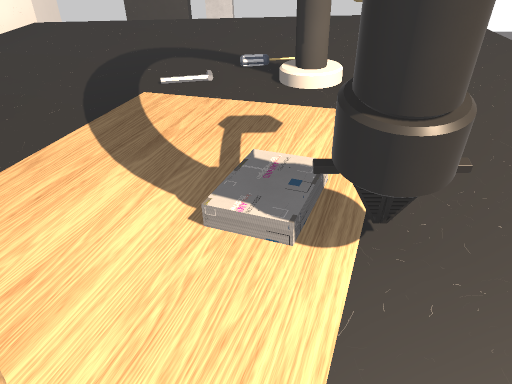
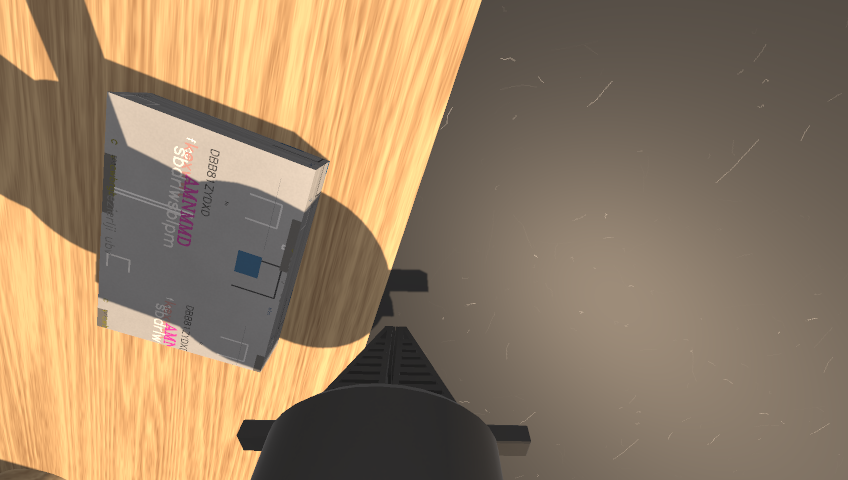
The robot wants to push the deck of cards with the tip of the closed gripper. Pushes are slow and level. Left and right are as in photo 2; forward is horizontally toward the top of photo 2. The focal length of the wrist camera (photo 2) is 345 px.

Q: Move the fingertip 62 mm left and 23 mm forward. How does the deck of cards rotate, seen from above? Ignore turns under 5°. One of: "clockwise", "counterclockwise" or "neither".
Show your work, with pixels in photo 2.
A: The push goes from [396, 332] to [246, 286].
In photo 2, it goes mostly left.
The center of mass is at [210, 245].
The push's line passes below the center of mass.
Pushing left, below the center of mass, turns it clockwise.
Answer: clockwise

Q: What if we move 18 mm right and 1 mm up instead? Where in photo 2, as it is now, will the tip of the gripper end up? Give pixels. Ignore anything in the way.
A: [436, 334]

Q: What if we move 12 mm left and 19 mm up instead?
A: [362, 362]

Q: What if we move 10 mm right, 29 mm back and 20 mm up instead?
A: [417, 418]

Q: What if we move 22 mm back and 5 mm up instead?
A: [396, 379]
